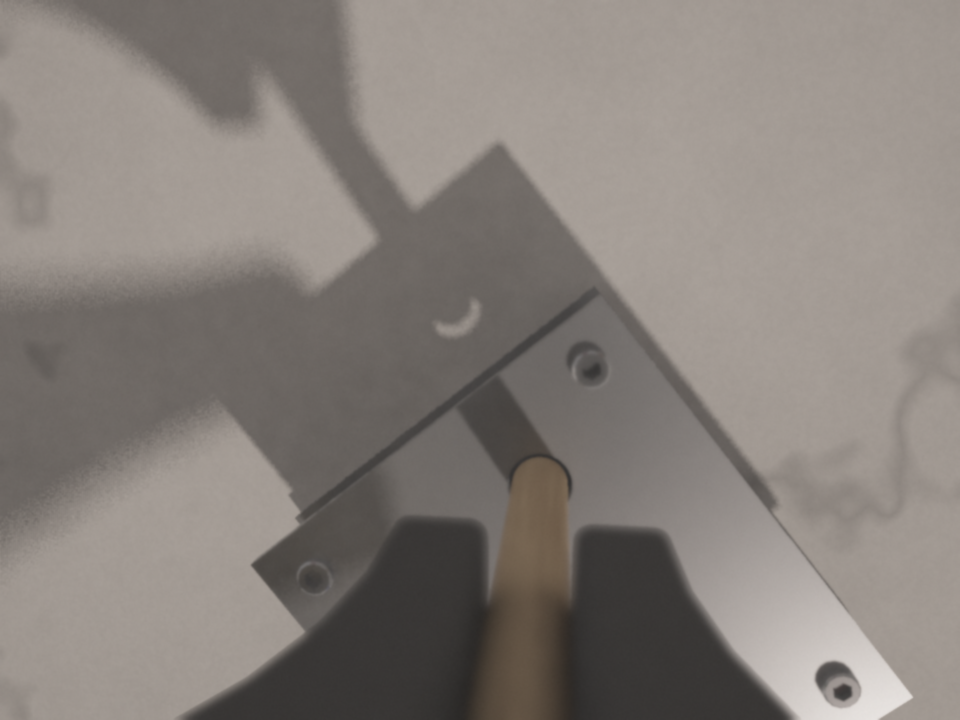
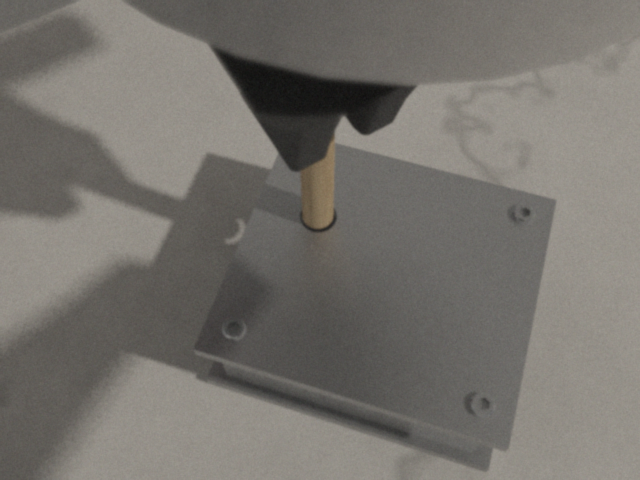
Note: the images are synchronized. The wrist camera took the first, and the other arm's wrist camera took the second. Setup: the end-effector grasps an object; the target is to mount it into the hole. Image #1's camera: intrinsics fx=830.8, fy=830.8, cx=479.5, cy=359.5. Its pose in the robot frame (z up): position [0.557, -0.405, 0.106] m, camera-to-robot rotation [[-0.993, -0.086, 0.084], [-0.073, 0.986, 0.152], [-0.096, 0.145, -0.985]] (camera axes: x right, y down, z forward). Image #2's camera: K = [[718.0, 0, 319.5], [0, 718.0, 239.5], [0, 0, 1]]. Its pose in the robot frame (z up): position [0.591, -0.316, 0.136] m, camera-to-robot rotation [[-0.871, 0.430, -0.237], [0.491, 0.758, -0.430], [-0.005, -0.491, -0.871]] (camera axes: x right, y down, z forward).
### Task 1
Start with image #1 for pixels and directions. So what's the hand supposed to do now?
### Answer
It's lined up and straight, so push it straight in.
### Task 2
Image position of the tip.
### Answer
[539, 483]
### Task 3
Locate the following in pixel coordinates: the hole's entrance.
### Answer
[539, 485]
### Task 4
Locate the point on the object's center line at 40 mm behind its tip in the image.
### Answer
[523, 676]
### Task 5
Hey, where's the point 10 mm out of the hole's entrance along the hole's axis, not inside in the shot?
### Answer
[537, 515]
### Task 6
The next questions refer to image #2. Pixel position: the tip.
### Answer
[317, 215]
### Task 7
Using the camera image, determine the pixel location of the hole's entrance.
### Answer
[318, 216]
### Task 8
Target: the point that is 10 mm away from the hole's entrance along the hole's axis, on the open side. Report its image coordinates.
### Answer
[318, 187]
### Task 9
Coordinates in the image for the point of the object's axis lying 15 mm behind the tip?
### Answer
[317, 170]
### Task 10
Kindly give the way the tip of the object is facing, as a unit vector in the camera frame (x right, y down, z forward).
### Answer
[0.01, 0.49, 0.87]
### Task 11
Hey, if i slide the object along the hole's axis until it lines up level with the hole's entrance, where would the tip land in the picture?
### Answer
[317, 215]
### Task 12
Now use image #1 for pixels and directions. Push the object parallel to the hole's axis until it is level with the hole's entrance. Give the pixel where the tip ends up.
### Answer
[539, 483]
